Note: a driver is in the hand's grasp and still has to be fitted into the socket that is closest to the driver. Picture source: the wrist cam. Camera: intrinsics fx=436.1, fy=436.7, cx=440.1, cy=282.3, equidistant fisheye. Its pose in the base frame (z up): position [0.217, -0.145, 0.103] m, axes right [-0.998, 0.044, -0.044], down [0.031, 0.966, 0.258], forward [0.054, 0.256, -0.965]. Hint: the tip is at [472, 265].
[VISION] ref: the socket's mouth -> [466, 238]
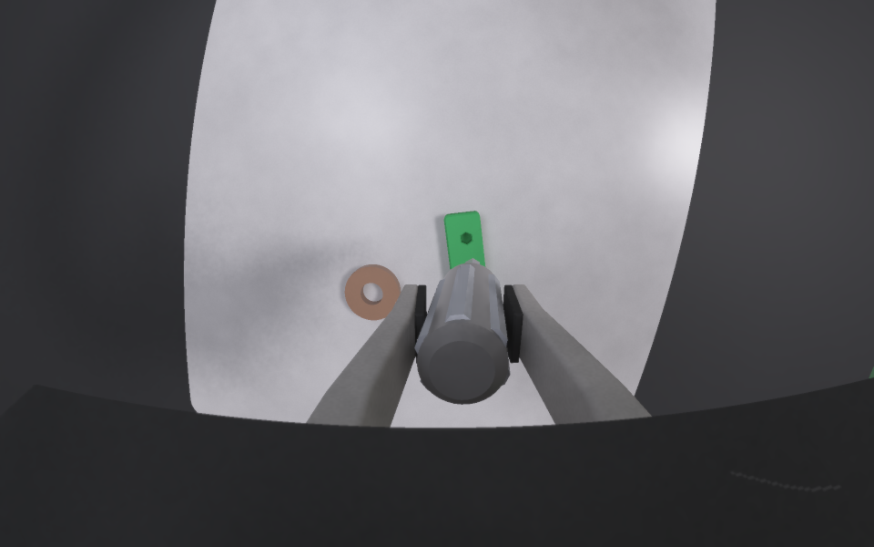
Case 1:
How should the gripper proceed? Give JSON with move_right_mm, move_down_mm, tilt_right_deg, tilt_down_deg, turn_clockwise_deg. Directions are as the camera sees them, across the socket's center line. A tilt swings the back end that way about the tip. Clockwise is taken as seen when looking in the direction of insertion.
{"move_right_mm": -1.6, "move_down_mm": 2.1, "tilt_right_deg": 3, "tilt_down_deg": 0, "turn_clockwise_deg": -7}

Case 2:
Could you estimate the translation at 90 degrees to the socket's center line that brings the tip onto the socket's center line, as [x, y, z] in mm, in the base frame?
[1.7, 2.0, 0.0]

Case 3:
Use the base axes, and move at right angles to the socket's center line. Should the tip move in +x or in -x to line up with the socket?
+x

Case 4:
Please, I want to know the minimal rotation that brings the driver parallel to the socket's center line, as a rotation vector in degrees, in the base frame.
[0, -3, 0]
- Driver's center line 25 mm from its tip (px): [471, 280]
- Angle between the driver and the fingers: 8.7°
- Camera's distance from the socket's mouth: 27.4 cm
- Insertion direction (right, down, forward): [0.04, -0.26, 0.97]
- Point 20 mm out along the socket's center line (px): [466, 244]

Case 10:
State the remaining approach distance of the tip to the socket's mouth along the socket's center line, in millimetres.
Can't tell exactly from nearly end-on: probably 65 to 93 mm. A side view would settle it.
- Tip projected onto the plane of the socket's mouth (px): [468, 235]
